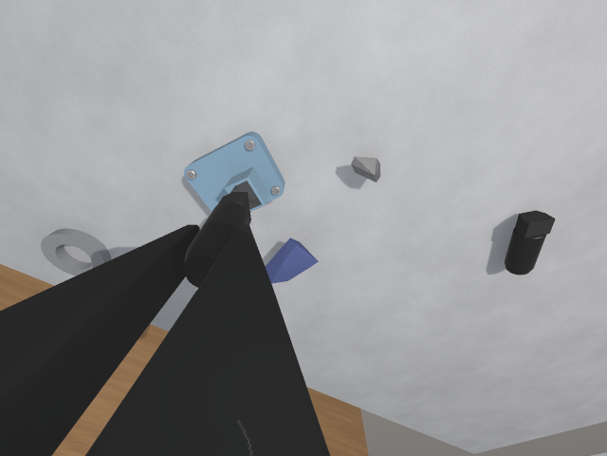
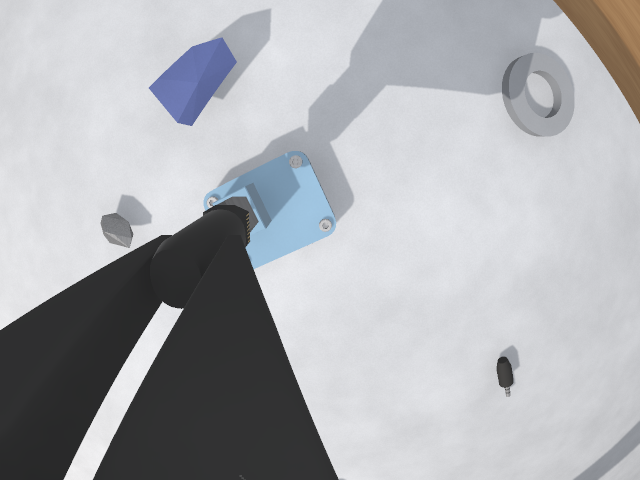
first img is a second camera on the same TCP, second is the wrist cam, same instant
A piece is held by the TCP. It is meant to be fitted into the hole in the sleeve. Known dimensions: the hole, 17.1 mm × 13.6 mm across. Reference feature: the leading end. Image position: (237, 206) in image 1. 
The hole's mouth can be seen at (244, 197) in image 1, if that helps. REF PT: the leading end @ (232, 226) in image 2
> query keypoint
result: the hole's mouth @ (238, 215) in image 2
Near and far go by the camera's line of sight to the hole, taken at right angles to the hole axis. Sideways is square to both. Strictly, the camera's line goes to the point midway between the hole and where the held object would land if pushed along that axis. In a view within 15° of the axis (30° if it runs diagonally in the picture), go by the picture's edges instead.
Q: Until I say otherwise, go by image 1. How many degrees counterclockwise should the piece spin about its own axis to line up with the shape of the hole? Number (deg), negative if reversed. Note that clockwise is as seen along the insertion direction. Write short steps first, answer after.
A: Across its leading end, its midline runs from (224, 206) to (249, 206)
Matched to the hole, that would run from (226, 211) to (247, 201)
So it's rolled about 25° clockwise
So: +25
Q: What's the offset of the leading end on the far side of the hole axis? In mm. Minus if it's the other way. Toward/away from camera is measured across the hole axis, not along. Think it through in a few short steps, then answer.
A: Image 1: leading end at (237, 206), hole at (244, 197)
Image 2: leading end at (232, 226), hole at (238, 215)
Let g be the gap along the axis, d the offset away from image 1's camera, and s the offset to the right in image 1
s ≈ -1.6 mm
In image 1 it looks 6.3 mm out along the axis: 0.49 g + 0.87 d + 0.01 s = 6.3
In image 2 it looks 4.2 mm out along the axis: 0.29 g - 0.88 d + 0.38 s = 4.2
Solving: g = 14.3 mm, d = -0.8 mm
So: -0.8
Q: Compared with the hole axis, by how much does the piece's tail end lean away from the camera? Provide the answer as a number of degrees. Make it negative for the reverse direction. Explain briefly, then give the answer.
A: Leading end at (237, 206)
50 mm back along its center line: (208, 266)
If it were straight, that would be at (205, 270)
The difference has a component of 4.8 px toward the camera
At about 1.94 px/mm, that's 4.8 / 1.94 = 2.5 mm
Its tail end leans asin(2.5 / 50) = 3° that way, so its leading end points away from the camera
So: -3
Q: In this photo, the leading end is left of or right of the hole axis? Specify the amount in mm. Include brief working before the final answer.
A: Leading end at (237, 206), hole at (244, 197)
Gap along the axis ≈ 14.4 mm
Pushed straight in, it lands at (242, 194)
Its miss has a component of 2.8 px left
Scale that way ≈ 1.74 px/mm
Offset = 2.8 / 1.74 = 1.6 mm
So: 1.6 mm left
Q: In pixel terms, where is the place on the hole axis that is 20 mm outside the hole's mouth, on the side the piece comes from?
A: (237, 213)
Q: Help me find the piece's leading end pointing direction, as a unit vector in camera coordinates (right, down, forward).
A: [-0.03, -0.52, 0.86]
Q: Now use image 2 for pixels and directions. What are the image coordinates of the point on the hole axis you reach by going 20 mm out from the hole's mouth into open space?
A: (226, 225)
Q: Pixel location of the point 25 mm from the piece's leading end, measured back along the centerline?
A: (211, 245)
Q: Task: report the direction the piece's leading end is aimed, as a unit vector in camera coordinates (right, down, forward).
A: [0.03, -0.28, 0.96]
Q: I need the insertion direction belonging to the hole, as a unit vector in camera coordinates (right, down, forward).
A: [0.00, -0.24, 0.97]
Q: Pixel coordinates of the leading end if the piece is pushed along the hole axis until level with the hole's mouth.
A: (240, 219)
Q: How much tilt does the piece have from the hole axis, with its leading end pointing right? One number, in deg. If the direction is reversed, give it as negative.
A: +2
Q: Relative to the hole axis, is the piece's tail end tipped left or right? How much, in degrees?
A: 2 degrees left
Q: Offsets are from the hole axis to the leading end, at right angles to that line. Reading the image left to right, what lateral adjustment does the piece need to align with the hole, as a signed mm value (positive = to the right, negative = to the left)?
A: -1.0 mm
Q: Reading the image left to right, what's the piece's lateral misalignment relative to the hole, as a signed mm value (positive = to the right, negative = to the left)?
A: +1.0 mm
